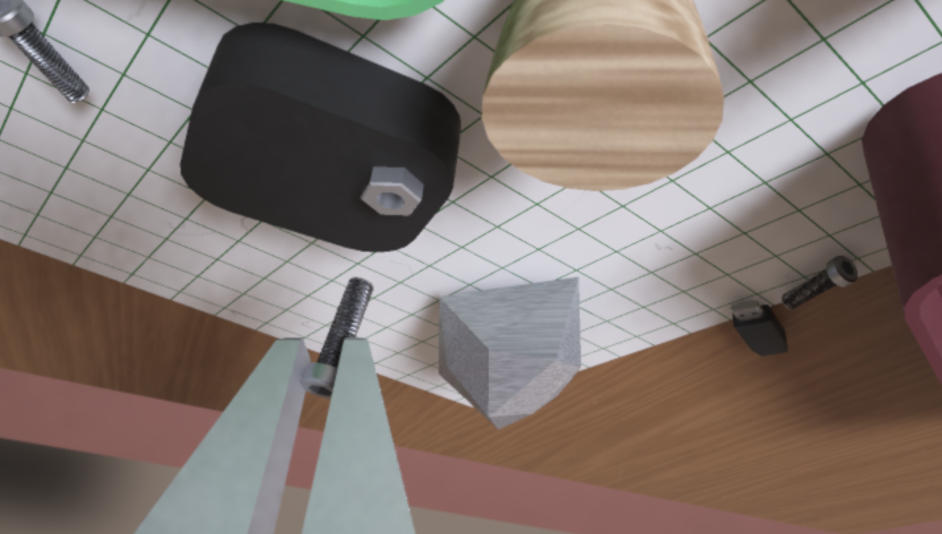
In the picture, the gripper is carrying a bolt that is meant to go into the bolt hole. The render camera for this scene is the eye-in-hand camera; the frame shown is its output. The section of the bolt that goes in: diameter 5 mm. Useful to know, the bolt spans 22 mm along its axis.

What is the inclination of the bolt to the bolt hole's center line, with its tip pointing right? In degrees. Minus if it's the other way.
8
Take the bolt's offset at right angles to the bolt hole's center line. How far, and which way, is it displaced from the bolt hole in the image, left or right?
2.3 mm left
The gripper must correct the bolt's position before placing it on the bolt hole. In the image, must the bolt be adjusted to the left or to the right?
To the right
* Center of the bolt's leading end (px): (361, 283)
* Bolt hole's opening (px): (390, 200)
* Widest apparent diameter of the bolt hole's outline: 28 px
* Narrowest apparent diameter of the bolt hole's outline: 16 px
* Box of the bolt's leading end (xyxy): [349, 276, 374, 290]
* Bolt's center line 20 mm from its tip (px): (324, 381)
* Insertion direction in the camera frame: [0.06, -0.85, 0.53]
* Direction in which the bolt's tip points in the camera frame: [0.20, -0.81, 0.55]
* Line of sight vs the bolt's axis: 63°
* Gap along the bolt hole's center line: 19.3 mm
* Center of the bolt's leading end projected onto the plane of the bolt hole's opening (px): (378, 199)
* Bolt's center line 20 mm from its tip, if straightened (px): (341, 385)
